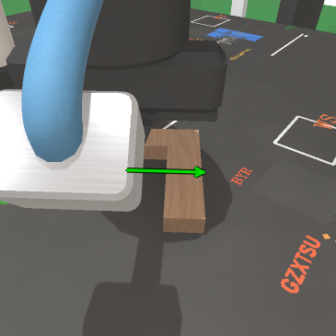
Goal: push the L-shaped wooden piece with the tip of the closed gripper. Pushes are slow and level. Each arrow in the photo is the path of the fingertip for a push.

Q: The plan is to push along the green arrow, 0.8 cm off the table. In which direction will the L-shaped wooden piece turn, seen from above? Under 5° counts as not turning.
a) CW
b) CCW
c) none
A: b
